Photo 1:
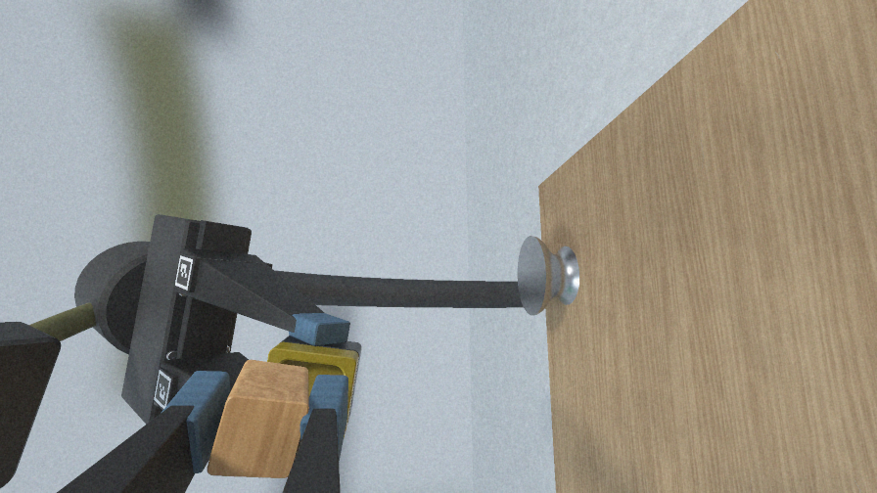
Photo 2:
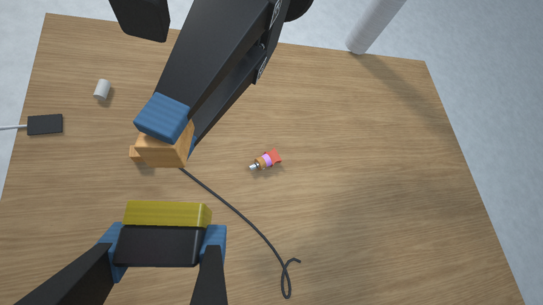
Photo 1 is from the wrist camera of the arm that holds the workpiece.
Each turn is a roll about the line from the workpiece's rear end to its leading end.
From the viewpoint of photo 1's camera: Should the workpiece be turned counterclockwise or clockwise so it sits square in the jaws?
Counterclockwise
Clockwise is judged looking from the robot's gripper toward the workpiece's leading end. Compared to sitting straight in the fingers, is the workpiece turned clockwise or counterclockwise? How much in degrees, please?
Clockwise, 10.8 deg
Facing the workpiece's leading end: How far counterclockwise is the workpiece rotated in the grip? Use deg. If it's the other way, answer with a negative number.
10.8
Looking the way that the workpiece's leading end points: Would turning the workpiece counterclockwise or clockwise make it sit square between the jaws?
Counterclockwise
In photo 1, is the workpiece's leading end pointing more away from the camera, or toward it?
Away
